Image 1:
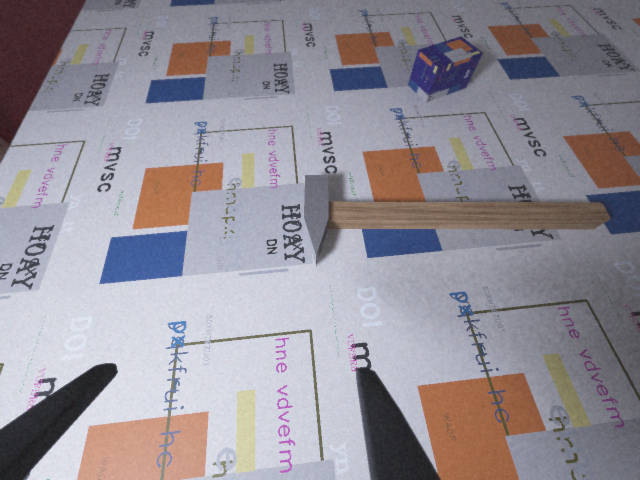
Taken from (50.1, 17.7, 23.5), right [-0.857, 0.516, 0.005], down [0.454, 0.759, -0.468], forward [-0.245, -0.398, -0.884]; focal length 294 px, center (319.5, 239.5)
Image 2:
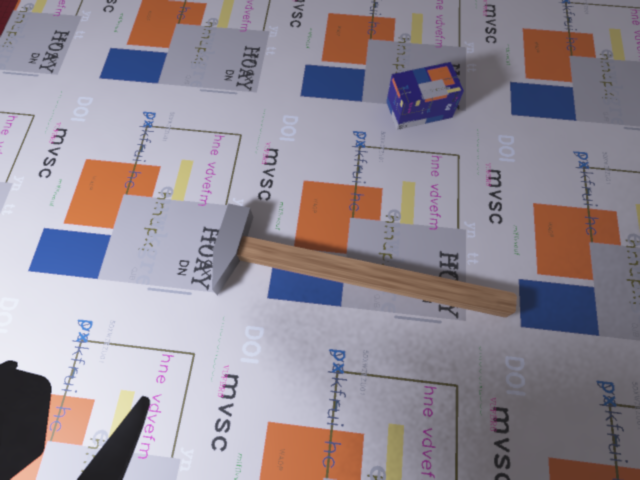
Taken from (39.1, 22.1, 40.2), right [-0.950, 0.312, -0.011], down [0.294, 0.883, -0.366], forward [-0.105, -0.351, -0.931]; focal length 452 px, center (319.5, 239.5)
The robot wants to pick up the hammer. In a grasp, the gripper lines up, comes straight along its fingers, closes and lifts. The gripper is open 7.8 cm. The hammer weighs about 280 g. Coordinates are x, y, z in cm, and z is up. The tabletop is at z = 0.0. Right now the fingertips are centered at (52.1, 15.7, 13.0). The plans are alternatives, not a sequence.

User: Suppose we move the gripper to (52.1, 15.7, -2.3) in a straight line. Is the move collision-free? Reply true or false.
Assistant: false

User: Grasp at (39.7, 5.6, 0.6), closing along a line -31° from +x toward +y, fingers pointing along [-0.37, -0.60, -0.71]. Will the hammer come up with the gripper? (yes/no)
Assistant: no

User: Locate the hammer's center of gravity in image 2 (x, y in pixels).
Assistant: (254, 247)

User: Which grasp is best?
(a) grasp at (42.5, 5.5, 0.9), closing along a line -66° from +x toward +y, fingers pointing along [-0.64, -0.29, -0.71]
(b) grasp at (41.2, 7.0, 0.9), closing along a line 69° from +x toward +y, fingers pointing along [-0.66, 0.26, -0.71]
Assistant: (a)

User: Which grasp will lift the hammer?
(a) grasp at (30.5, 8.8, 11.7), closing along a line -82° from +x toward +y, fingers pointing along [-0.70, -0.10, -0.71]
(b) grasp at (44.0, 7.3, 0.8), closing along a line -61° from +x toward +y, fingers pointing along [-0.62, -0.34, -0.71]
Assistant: (b)

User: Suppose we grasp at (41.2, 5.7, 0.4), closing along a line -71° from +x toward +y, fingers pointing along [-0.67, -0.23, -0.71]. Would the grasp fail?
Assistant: No.
